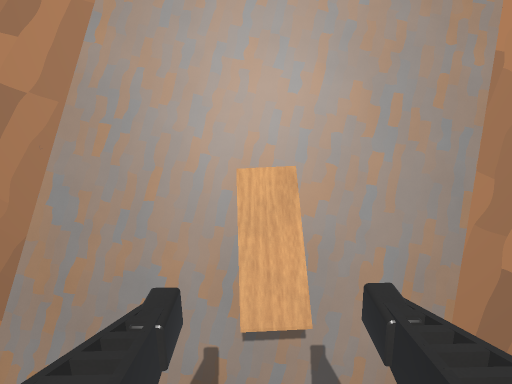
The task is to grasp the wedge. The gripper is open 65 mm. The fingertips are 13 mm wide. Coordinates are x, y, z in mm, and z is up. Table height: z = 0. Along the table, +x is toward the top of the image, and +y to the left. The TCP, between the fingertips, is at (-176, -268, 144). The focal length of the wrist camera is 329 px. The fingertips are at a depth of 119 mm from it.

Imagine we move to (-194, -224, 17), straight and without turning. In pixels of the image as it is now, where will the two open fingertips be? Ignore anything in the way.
(162, 289) and (250, 287)

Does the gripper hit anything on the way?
Yes.
